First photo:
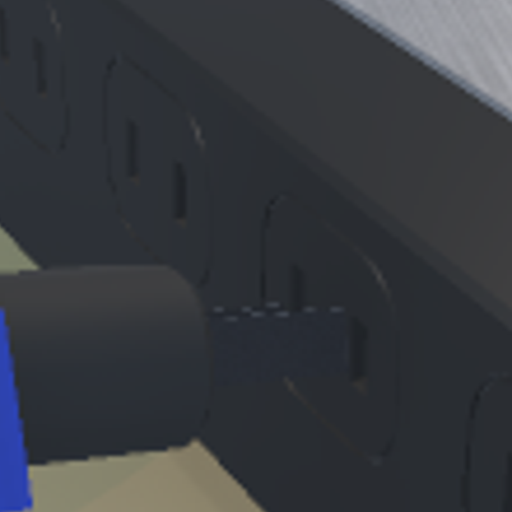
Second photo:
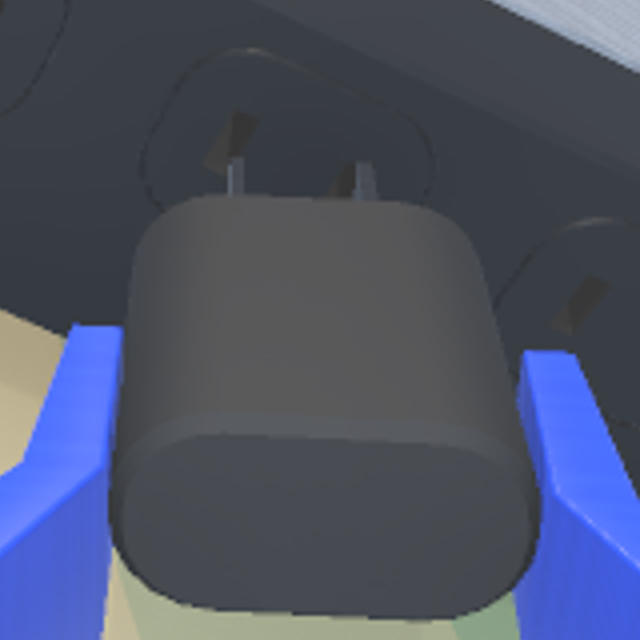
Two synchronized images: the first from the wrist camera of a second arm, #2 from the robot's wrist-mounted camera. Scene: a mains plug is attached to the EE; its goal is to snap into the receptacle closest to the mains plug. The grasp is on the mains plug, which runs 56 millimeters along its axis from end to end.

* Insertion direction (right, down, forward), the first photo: [0.89, -0.28, 0.35]
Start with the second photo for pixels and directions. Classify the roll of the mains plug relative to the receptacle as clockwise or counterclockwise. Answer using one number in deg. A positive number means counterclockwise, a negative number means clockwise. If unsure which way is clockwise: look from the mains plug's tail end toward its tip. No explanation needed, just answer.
24.4
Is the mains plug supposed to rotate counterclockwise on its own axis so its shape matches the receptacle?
No
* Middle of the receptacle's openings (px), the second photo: x=286, y=169
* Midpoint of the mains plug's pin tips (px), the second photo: x=298, y=187
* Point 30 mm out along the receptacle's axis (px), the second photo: x=275, y=362
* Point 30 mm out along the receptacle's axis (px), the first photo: x=55, y=398
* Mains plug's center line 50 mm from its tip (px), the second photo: x=321, y=481
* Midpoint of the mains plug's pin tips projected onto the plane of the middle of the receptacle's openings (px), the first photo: x=334, y=332
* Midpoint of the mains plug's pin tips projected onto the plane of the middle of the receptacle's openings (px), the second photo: x=299, y=174
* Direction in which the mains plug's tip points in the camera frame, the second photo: [0.04, -0.34, 0.94]
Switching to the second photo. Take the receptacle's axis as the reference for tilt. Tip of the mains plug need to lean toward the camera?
Yes
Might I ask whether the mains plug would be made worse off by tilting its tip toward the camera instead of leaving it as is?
No
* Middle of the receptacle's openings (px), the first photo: x=327, y=327
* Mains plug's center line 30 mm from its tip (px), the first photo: x=37, y=364
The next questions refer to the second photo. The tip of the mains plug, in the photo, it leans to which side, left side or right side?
left
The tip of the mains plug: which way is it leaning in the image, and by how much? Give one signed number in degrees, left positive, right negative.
3.1°
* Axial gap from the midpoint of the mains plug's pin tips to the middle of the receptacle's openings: 2.3 mm
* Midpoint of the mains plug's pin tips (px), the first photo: x=314, y=337
